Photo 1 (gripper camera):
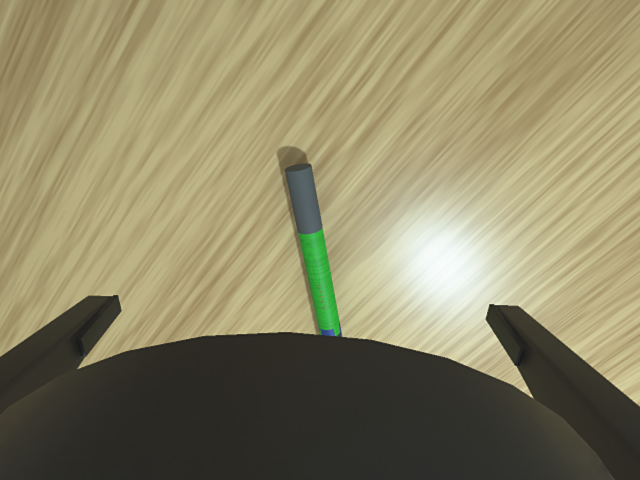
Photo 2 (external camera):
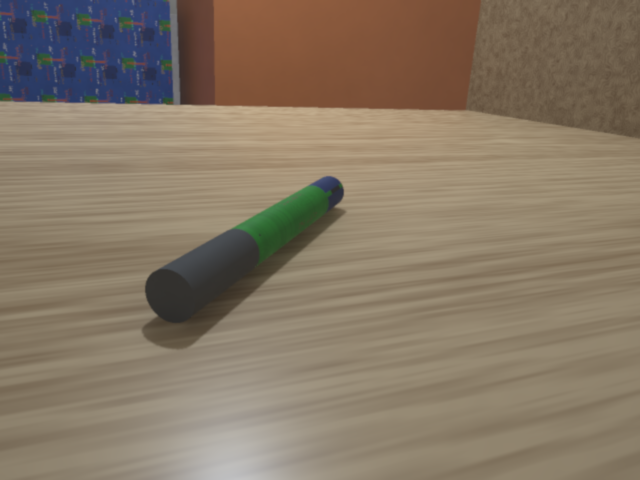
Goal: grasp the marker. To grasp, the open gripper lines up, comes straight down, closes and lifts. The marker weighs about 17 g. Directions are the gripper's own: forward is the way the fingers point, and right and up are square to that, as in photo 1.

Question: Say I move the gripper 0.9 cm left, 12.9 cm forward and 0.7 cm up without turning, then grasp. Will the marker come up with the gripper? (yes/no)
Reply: no
